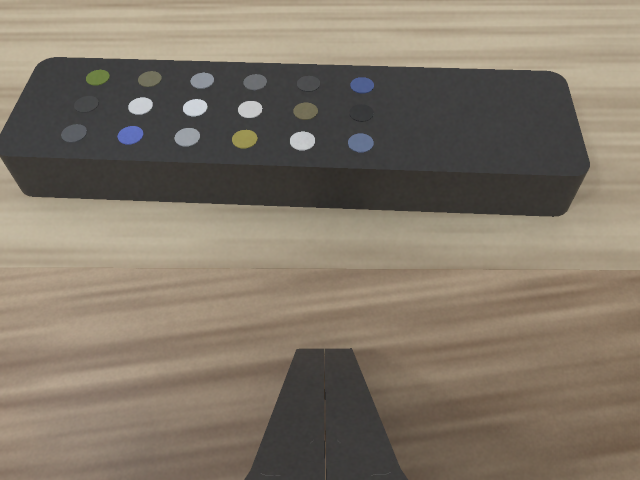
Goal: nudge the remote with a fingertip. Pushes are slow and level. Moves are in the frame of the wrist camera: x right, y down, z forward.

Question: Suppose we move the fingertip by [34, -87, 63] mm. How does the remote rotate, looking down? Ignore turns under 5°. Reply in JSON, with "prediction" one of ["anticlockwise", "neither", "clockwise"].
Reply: {"prediction": "anticlockwise"}

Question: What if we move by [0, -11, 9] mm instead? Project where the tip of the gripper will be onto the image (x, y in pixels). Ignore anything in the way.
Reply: [324, 309]

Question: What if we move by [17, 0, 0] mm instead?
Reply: [396, 360]

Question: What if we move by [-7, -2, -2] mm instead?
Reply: [296, 357]
